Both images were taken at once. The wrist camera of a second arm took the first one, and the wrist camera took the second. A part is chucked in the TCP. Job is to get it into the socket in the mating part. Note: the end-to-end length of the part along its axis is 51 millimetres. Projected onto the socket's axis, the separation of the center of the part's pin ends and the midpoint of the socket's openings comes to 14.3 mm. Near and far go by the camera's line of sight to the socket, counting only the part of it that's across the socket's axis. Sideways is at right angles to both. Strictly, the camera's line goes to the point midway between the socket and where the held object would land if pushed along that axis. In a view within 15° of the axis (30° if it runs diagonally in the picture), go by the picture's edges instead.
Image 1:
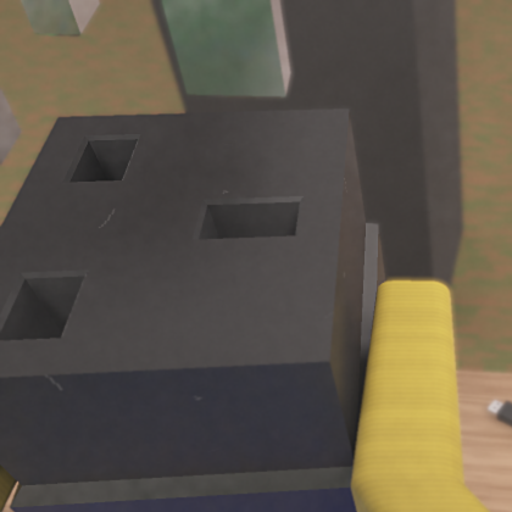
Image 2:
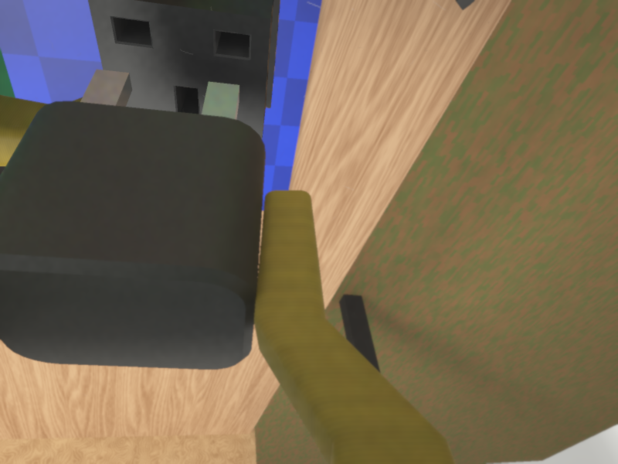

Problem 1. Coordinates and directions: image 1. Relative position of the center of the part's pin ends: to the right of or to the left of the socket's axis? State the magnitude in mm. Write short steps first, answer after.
Tip at (150, 86), socket at (173, 220)
Gap along the axis ≈ 14.3 mm
Pushed straight in, it lands at (199, 219)
Its miss has a component of 25.4 px to the right
Scale that way ≈ 10.55 px/mm
Offset = 25.4 / 10.55 = 2.4 mm
Answer: Right, 2.4 mm

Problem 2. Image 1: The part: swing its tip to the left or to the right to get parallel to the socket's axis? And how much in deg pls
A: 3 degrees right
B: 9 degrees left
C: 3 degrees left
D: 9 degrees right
A

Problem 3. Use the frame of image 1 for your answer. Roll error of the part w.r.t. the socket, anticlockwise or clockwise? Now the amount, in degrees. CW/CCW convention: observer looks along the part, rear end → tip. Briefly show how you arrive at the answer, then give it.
Across its tip, its midline runs from (5, 83) to (289, 89)
Matched to the socket, that would run from (5, 83) to (289, 89)
So it's rolled about 0°
Answer: 0 degrees

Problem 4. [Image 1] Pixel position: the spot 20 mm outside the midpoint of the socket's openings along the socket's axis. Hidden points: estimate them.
(89, 19)

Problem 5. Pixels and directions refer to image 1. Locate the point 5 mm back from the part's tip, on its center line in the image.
(131, 27)

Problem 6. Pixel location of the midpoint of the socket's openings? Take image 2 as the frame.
(185, 77)

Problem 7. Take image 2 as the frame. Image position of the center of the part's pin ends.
(174, 121)

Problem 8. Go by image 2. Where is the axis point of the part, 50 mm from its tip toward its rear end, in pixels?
(119, 325)

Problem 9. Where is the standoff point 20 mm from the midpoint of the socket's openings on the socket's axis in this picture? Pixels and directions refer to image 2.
(168, 126)

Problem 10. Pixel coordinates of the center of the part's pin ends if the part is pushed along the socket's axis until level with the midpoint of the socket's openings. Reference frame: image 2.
(186, 87)
